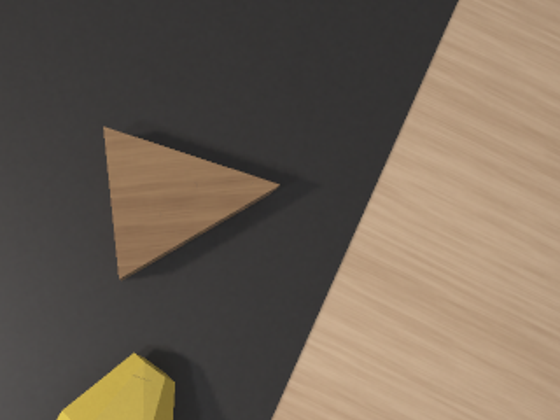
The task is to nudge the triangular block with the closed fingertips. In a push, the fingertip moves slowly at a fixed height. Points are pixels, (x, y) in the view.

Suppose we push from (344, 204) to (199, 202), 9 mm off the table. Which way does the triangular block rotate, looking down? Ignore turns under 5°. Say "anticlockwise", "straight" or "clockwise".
anticlockwise
